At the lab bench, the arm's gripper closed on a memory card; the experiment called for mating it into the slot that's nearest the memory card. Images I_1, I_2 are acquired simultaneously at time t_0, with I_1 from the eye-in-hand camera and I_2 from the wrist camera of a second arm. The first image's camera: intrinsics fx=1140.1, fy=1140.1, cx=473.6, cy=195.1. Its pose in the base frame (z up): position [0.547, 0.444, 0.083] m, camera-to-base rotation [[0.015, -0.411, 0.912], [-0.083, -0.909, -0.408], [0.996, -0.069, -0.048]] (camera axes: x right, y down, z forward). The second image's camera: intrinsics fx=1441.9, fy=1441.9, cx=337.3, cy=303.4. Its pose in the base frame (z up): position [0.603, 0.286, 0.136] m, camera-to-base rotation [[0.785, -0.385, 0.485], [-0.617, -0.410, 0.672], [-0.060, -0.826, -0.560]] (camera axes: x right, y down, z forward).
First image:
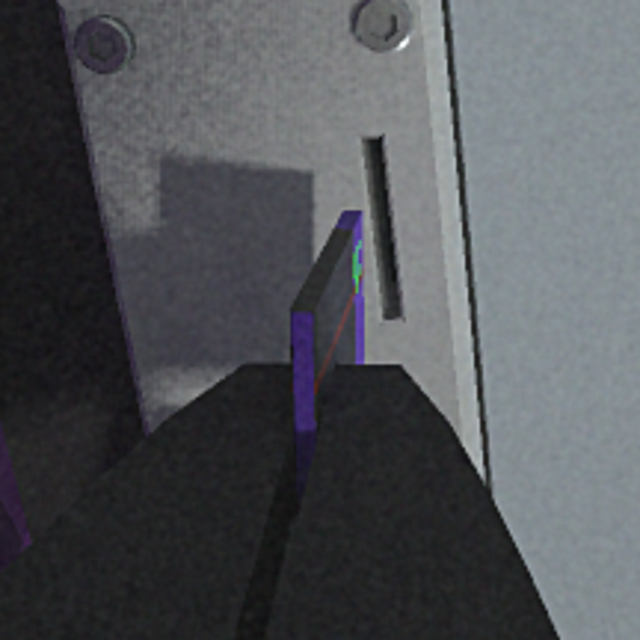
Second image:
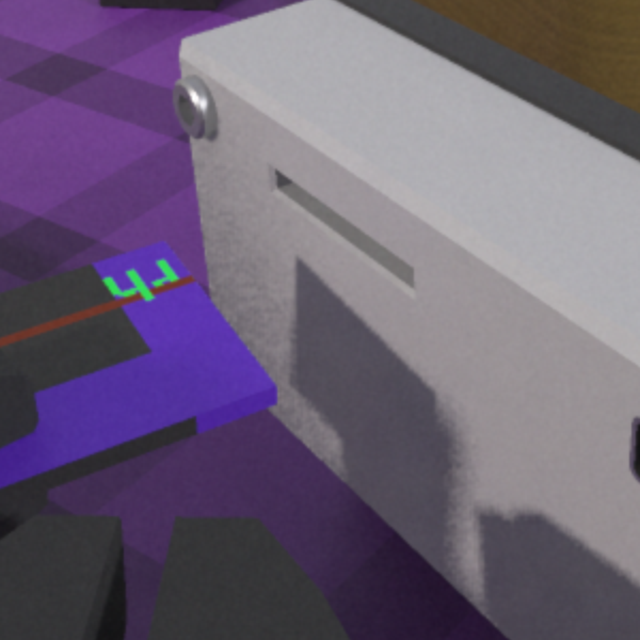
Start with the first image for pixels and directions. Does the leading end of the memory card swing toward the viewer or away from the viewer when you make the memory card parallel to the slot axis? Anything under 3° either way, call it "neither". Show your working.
Leading end at (354,312)
30 mm back along its center line: (309,433)
If it were straight, that would be at (313,460)
The difference has a component of 24.9 px toward the viewer
At about 9.88 px/mm, that's 24.9 / 9.88 = 2.5 mm
Its tail end leans asin(2.5 / 30) = 5° that way, so its leading end points away from the viewer
Answer: toward
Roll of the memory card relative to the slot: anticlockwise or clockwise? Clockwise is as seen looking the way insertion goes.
clockwise
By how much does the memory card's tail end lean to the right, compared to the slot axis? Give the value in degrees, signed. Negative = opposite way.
-2
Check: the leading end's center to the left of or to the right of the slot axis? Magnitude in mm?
left, 0.6 mm
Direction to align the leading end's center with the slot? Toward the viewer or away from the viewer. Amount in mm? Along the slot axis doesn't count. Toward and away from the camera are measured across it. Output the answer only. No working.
toward, 4.0 mm
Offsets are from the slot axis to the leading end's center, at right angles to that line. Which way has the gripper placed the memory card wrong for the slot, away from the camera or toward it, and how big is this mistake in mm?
Away from the camera, 4.0 mm.
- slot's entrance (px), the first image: (381,232)
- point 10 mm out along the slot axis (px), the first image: (373,264)
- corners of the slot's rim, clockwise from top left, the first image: (361,139), (381,138), (401,320), (382,321)
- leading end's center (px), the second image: (219,317)
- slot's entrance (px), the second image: (337,227)
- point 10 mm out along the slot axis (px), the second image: (248,262)
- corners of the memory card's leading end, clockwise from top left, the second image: (165,240), (277,385), (278,403), (167,257)
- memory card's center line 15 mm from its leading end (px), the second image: (62,371)
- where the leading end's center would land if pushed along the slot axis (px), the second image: (358,260)
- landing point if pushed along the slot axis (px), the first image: (369,259)
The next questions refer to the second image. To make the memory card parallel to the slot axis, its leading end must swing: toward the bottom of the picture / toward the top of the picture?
up
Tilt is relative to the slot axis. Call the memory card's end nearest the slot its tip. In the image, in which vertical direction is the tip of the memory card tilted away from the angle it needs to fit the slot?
Down
